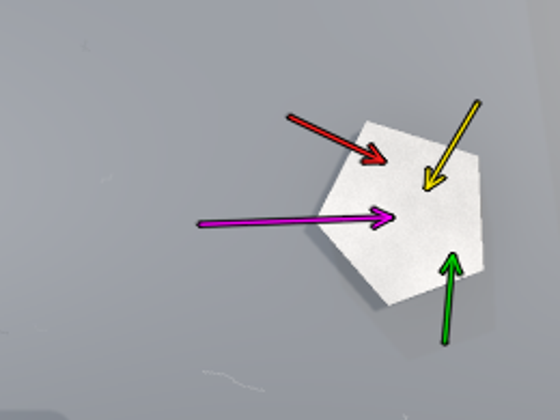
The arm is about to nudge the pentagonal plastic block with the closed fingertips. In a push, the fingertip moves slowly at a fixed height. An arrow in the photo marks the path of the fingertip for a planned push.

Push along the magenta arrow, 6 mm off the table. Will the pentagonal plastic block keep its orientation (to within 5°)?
Yes.

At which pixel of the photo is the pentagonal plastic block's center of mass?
(408, 216)

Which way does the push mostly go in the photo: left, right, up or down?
right

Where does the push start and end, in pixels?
From (200, 224) to (390, 217)
